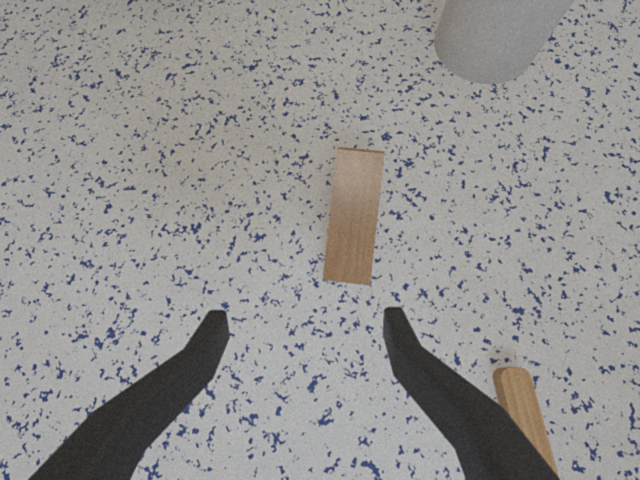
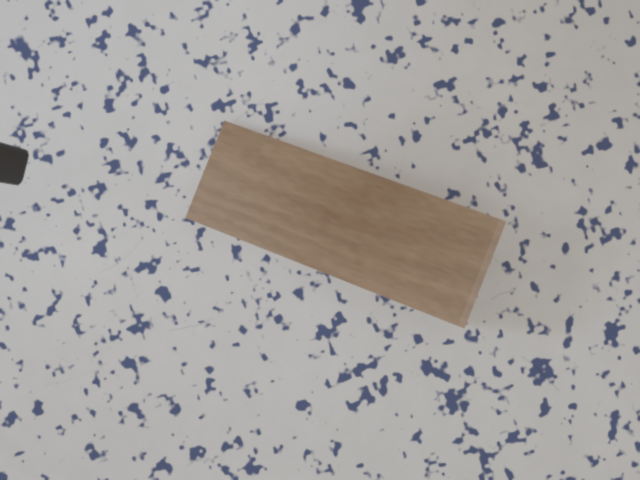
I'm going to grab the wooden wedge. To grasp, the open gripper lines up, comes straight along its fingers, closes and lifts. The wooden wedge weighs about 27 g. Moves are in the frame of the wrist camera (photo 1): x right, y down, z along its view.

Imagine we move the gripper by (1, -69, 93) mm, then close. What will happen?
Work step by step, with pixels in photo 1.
Open fingertips: (264, 196) and (361, 194)
Their height above the table: 12 mm
Way in: a finger hits the wooden wedge at (372, 210).
Answer: A finger hits the wooden wedge on the way in.

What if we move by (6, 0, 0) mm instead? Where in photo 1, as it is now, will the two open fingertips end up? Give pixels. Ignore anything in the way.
(242, 325) and (396, 322)

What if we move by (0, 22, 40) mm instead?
(247, 345) and (370, 344)

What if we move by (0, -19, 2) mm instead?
(229, 281) and (382, 278)

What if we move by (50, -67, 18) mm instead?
(339, 182) and (478, 178)

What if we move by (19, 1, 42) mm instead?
(280, 309) and (402, 307)

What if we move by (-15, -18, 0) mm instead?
(194, 284) and (348, 281)

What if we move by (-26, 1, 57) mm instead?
(210, 304) and (323, 302)

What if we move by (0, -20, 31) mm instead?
(243, 273) and (372, 270)
